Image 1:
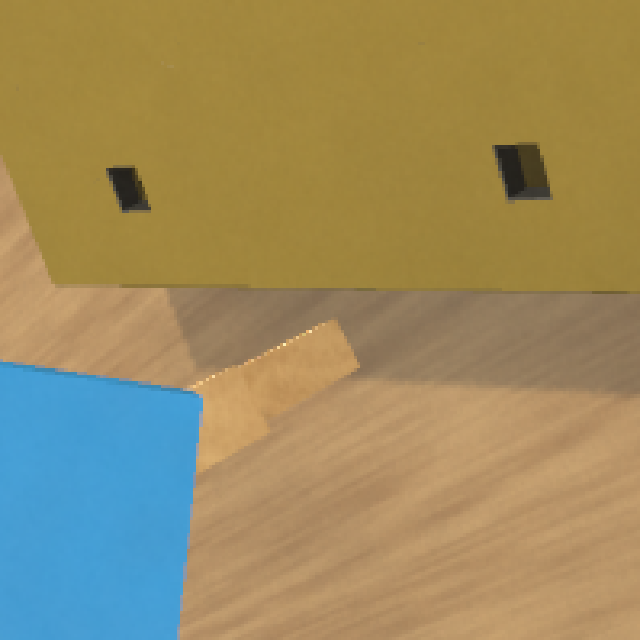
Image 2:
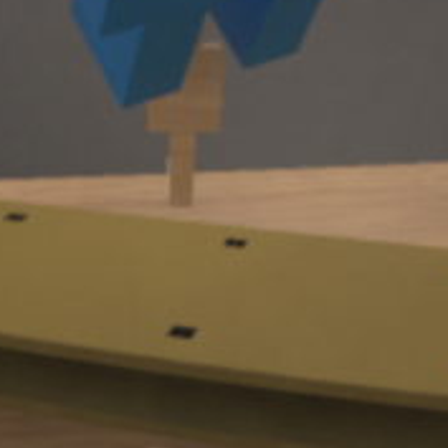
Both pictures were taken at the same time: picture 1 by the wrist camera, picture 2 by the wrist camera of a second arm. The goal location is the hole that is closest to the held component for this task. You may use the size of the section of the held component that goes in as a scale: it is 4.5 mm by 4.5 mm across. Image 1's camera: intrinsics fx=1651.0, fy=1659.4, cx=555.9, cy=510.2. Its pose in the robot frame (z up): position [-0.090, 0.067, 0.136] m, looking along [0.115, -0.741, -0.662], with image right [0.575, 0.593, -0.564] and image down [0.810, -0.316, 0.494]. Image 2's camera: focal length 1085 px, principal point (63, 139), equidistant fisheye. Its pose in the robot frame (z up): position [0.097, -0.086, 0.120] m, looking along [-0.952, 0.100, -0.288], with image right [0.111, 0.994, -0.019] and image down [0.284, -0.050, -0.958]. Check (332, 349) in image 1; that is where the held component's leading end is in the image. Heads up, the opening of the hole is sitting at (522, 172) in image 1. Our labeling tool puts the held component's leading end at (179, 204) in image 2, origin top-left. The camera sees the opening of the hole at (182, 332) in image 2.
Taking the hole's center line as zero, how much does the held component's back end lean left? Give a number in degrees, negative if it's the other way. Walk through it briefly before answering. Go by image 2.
Tip at (179, 204)
20 mm back along its center line: (183, 102)
If it were straight, that would be at (181, 103)
The difference has a component of 2.2 px right
At about 5.31 px/mm, that's 2.2 / 5.31 = 0.4 mm
Its back end leans asin(0.4 / 20) = 1° that way, so its tip points left
Answer: -1
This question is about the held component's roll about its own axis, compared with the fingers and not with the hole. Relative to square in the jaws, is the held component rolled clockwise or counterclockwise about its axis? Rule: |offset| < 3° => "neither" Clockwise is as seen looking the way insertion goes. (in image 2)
Clockwise
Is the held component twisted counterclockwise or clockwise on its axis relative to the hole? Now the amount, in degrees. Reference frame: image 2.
Counterclockwise, 18°
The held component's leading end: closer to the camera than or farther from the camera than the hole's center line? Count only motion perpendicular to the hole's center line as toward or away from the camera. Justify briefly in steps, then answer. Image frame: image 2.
Image 2: tip at (179, 204), hole at (182, 332)
Image 1: tip at (332, 349), hole at (522, 172)
Let g be the gap along the axis, d the offset away from image 2's camera, and s the offset to the right in image 2
s ≈ -1.0 mm
In image 2 it looks 24.6 mm out along the axis: 0.89 g + 0.45 d = 24.6
In image 1 it looks 4.0 mm across the axis (down is positive): -0.99 d + 0.13 s = 4.0
Solving: g = 29.7 mm, d = -4.2 mm
Answer: Closer
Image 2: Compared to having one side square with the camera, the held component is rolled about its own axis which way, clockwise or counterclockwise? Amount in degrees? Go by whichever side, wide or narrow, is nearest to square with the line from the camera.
Hard to tell from this view: probably between 31° clockwise and 19° counterclockwise. A closer look or another angle would help.
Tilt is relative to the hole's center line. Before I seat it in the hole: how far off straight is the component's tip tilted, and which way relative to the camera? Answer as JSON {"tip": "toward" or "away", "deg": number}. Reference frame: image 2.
{"tip": "toward", "deg": 4}
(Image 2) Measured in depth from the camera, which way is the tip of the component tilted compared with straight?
Toward the camera
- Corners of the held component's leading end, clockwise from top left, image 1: (304, 332), (336, 317), (361, 366), (329, 380)
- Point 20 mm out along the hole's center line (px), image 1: (389, 255)
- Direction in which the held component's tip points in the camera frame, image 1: [0.58, -0.43, 0.69]
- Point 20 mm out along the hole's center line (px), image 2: (184, 242)
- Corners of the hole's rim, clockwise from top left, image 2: (173, 325), (197, 328), (191, 339), (166, 335)
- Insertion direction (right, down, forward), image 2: [0.02, 0.96, 0.29]
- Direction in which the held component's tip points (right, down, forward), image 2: [-0.01, 0.97, 0.23]
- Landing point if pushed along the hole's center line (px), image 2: (176, 341)
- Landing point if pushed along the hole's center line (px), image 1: (534, 216)
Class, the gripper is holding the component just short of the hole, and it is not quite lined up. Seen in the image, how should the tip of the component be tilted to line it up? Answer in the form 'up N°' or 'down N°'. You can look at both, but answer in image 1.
up 3°
